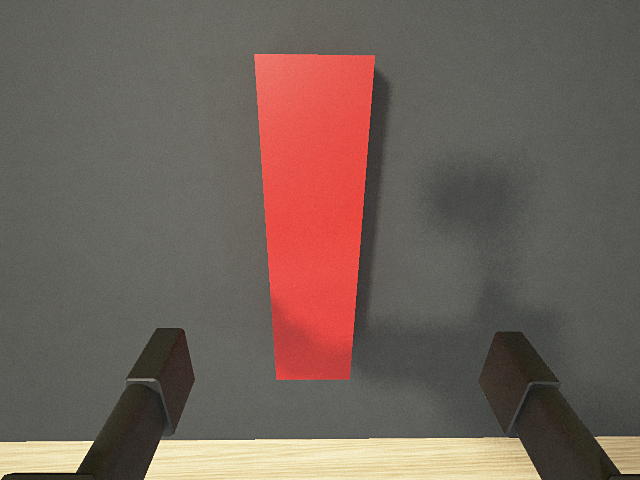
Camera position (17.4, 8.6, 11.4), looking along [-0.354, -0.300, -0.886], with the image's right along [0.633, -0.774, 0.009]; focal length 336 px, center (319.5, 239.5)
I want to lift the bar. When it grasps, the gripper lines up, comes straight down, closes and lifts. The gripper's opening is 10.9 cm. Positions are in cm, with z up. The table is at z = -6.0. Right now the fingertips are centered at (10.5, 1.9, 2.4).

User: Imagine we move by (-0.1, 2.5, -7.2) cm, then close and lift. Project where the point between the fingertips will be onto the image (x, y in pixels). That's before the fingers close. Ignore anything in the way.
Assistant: (294, 234)

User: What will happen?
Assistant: It's held firmly, and lifts cleanly.

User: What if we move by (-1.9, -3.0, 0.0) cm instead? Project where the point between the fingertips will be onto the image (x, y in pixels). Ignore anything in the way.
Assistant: (364, 414)

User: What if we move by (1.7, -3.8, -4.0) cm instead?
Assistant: (415, 309)
